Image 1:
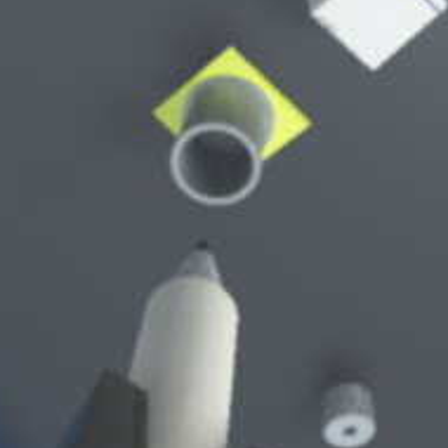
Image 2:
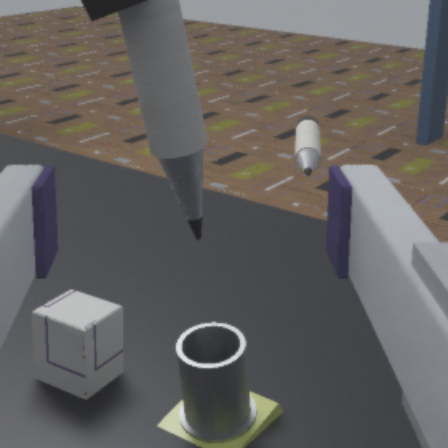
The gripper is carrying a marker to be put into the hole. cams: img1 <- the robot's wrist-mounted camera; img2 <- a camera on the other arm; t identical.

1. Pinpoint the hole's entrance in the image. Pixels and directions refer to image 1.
(215,164)
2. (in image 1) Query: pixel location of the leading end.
(203,244)
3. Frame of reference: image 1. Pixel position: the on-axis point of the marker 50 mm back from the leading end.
(184,355)
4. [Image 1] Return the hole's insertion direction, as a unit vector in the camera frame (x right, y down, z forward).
[0.16, -0.52, 0.84]
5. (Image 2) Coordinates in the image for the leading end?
(198,238)
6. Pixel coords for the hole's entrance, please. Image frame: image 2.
(210,344)
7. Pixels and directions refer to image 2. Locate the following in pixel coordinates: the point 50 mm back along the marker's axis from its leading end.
(169,103)
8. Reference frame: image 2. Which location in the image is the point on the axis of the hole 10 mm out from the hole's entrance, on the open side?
(208,322)
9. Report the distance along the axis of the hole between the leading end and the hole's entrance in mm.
43.7 mm
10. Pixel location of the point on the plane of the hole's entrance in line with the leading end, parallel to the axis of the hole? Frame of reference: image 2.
(209,340)
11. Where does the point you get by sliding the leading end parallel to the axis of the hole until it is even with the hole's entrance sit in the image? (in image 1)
(223,165)
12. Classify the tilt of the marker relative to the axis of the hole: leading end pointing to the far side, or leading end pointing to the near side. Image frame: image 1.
far side
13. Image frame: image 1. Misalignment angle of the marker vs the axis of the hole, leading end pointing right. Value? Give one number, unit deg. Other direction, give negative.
-2
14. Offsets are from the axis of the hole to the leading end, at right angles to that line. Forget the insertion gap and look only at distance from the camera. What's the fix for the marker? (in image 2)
Move it toward the camera.
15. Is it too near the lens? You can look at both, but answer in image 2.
No
